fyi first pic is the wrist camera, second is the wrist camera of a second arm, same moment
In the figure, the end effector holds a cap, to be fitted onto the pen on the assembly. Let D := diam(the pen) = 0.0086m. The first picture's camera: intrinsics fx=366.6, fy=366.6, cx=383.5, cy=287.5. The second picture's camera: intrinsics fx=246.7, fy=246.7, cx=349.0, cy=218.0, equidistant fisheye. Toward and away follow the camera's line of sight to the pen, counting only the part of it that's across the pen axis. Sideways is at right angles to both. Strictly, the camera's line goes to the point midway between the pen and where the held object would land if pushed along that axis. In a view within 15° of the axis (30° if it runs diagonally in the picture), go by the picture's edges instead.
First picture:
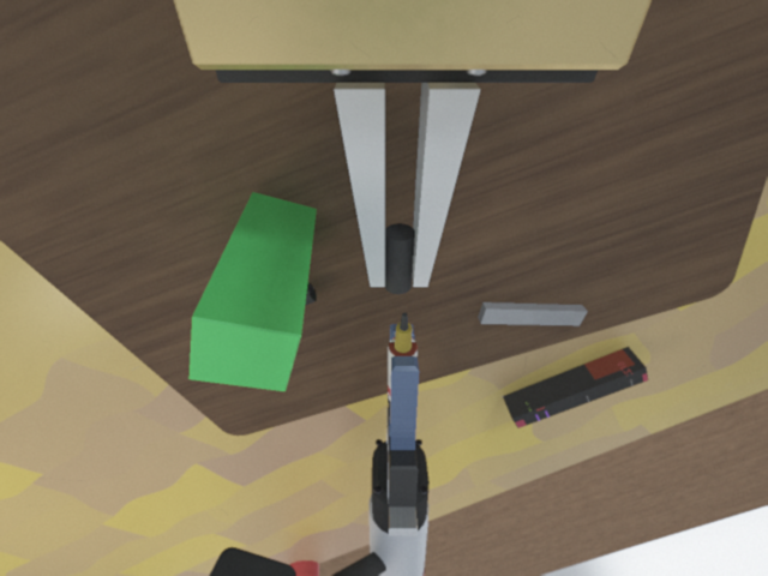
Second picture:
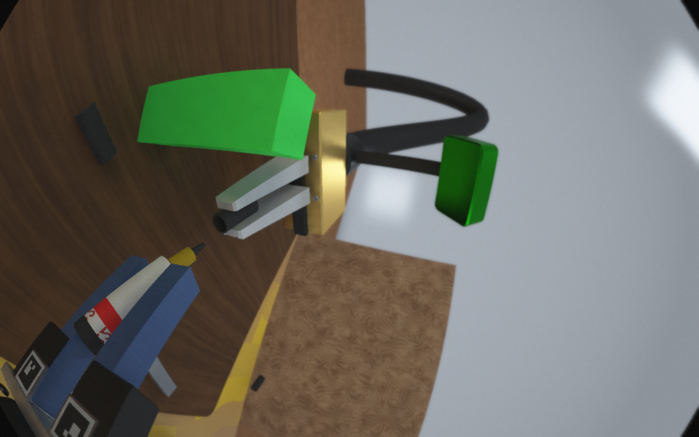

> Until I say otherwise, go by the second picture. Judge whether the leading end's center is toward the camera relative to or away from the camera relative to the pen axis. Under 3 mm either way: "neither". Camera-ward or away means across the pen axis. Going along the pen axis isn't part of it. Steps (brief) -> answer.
The second picture: leading end at (219, 223), pen at (203, 244)
The first picture: leading end at (397, 285), pen at (404, 314)
Let g be the gap along the axis, d the offset away from the second picture's camera, and s the offset downward in the second picture
s ≈ -4.5 mm
In the second picture it looks 13.6 mm out along the axis: 0.88 g - 0.47 d - 0.01 s = 13.6
In the first picture it looks 12.6 mm out along the axis: 0.69 g + 0.65 d - 0.33 s = 12.6
Solving: g = 15.7 mm, d = 0.5 mm
Answer: neither
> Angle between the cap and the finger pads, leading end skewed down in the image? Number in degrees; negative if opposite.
0
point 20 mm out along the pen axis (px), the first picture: (406, 282)
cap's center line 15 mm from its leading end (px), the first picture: (398, 258)
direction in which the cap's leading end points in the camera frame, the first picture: [0.00, 0.74, 0.68]
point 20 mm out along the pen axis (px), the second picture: (229, 226)
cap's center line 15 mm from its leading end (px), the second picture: (237, 212)
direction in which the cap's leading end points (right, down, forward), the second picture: [-0.33, 0.42, -0.84]
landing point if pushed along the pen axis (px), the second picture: (198, 237)
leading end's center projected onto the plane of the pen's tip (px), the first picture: (397, 310)
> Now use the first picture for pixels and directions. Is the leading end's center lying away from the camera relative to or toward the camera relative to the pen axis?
away
